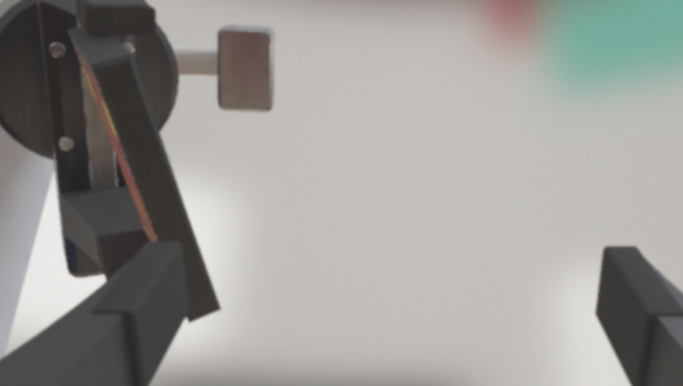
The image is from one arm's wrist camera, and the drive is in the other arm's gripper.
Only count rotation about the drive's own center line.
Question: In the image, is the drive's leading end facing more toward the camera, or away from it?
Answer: Toward

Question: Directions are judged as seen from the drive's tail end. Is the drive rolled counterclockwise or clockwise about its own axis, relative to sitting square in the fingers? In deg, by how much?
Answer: Clockwise, 15°

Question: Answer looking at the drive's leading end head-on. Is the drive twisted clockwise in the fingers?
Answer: No

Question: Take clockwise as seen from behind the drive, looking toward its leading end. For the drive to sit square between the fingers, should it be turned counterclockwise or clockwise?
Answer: Counterclockwise
